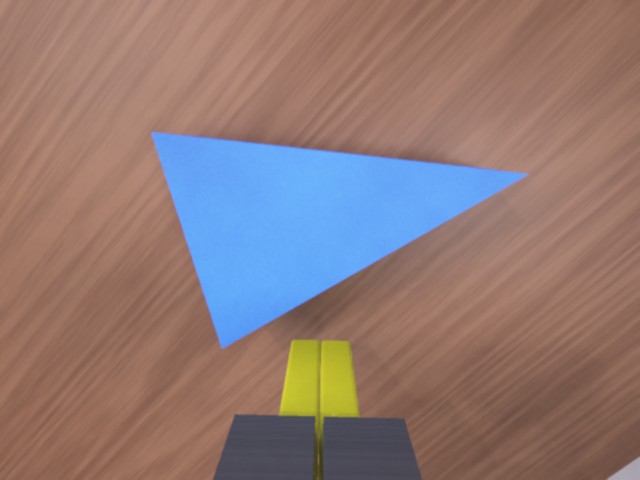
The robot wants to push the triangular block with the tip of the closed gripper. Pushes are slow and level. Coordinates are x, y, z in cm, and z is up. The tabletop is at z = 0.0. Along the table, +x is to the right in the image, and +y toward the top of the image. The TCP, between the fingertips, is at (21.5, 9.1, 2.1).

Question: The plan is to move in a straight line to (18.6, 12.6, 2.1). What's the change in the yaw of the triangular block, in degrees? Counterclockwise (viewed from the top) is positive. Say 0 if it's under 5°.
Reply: -24

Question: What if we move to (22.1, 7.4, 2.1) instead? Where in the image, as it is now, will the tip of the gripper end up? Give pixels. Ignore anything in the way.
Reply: (334, 385)
